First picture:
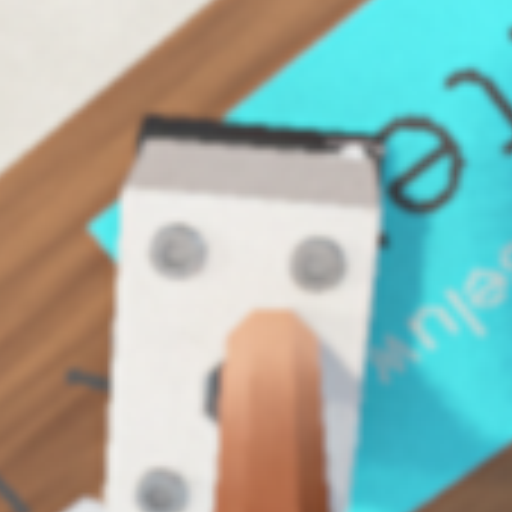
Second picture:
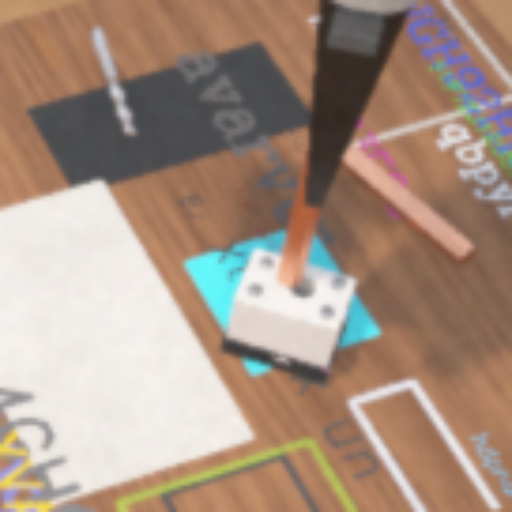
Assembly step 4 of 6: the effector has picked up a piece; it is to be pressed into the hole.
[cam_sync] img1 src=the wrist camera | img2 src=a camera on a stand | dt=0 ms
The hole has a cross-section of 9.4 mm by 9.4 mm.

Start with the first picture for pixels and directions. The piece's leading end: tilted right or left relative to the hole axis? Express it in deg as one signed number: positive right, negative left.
-1.8
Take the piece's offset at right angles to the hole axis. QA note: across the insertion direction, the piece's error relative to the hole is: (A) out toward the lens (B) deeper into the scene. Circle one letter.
A
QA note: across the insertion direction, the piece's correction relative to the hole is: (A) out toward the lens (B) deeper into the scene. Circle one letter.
B
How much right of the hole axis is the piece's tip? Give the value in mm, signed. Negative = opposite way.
1
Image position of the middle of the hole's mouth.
[251, 399]
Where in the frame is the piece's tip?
[271, 350]
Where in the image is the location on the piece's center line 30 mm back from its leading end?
[271, 479]
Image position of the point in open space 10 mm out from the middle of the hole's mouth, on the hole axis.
[246, 439]
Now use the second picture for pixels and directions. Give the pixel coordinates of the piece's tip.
[289, 278]
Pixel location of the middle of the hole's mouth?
[302, 286]
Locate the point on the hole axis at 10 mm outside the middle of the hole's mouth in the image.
[307, 268]
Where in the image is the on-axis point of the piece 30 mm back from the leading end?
[304, 219]
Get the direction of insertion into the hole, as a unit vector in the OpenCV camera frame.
[0.04, 0.57, 0.82]
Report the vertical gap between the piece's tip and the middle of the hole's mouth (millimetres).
0 mm
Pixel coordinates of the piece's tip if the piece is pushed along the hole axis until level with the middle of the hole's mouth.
[288, 278]
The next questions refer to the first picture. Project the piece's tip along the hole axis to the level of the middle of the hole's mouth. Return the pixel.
[271, 349]
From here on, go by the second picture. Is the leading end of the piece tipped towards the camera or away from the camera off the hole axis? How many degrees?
towards, 1.8°
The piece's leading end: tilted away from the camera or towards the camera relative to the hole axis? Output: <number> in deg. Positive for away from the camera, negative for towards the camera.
-1.8
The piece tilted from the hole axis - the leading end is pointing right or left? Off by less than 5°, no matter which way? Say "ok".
ok
